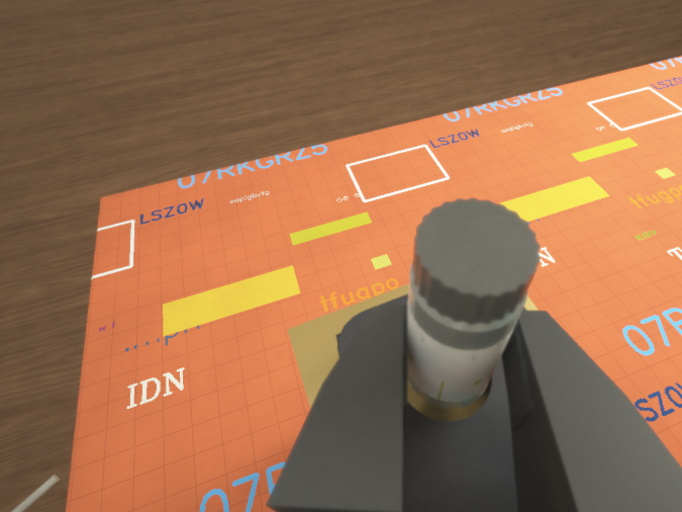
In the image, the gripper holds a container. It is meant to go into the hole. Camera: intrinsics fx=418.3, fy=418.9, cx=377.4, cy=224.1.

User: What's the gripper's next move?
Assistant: It's lined up and straight, so guide it straight in.

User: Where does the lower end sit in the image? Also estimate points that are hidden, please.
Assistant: (446, 367)

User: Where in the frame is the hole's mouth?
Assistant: (443, 371)

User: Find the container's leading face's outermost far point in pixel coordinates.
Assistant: (453, 336)

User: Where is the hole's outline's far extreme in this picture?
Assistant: (453, 329)

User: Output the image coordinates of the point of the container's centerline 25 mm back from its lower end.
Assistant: (454, 334)

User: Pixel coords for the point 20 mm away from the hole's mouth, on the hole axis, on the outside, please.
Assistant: (449, 346)

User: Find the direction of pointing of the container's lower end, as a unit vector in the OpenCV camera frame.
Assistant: [0.03, 0.65, 0.76]

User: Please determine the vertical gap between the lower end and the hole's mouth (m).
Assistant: 0.0042

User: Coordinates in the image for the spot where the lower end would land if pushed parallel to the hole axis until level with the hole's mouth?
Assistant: (445, 372)

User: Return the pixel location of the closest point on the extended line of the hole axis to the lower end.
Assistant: (445, 366)

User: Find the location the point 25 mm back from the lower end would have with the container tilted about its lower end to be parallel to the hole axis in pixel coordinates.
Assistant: (454, 334)
